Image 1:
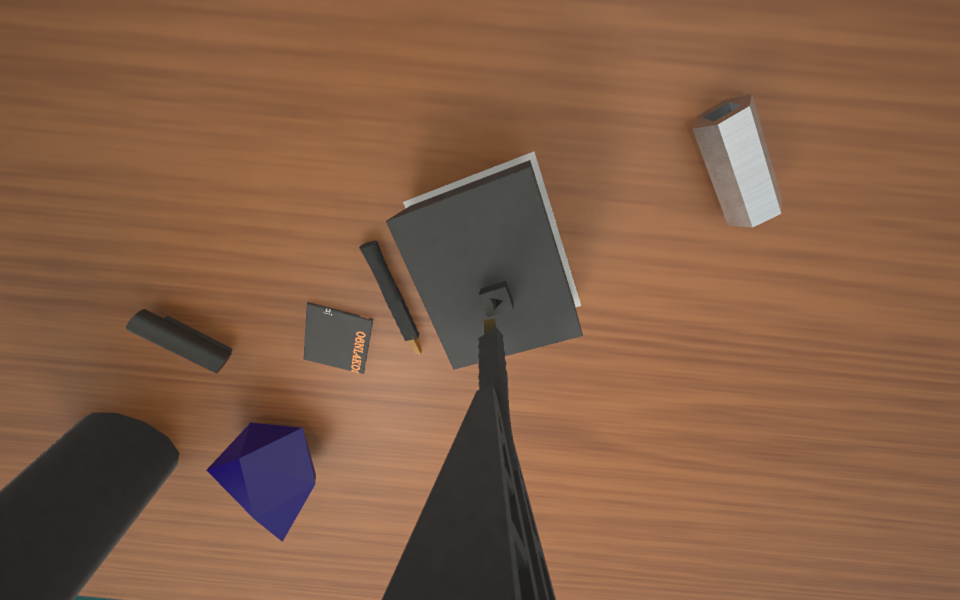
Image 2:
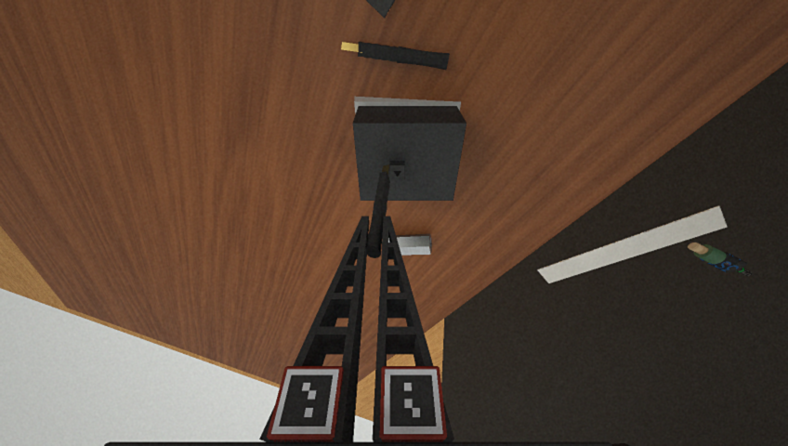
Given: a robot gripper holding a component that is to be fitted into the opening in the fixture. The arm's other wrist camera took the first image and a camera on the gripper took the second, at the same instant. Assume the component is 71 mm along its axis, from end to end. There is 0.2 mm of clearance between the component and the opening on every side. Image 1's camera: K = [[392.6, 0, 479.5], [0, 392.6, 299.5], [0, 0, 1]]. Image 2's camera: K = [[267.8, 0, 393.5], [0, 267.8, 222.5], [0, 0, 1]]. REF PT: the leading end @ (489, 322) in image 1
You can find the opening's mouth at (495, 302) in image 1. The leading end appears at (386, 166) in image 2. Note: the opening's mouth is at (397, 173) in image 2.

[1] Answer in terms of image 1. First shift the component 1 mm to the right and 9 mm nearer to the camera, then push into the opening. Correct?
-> No. Tilt the component's back end 7° to the left, pivoting on its leading end. Roll it 15° clockwise, as seen from its back end. Then make that move, and push it straight in.
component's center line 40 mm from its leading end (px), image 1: (493, 384)
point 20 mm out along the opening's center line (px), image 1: (491, 326)
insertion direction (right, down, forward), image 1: [0.12, -0.39, 0.91]
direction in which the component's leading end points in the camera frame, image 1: [0.00, -0.43, 0.90]
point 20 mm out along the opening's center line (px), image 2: (397, 189)
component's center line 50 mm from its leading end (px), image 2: (378, 220)
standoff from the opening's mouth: 0 mm
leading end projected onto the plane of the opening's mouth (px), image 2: (386, 166)
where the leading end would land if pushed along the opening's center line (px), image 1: (489, 321)
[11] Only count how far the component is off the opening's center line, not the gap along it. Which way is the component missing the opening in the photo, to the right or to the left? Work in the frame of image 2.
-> It's missing it to the left.
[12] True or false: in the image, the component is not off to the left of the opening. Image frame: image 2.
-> False
